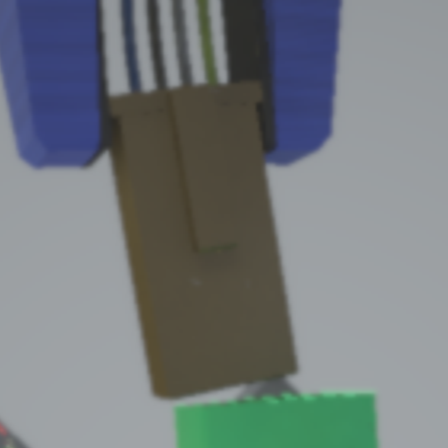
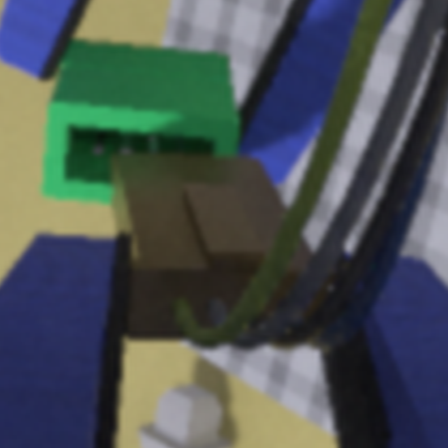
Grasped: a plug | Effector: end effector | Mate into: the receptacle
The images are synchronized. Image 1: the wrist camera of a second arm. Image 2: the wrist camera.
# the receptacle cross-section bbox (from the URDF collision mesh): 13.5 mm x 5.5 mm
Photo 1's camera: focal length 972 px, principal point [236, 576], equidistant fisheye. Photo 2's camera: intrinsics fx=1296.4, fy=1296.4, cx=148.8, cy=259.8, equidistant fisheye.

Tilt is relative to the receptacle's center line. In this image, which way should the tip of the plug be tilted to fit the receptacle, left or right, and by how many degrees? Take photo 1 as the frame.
Left, 5.0 degrees
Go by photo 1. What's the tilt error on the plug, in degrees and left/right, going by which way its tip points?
5.0° right
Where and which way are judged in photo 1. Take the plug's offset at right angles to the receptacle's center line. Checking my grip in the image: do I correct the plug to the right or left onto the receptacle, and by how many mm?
Right, 4.3 mm
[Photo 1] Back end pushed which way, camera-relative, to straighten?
Away from the camera.
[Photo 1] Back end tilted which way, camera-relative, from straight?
Toward the camera.
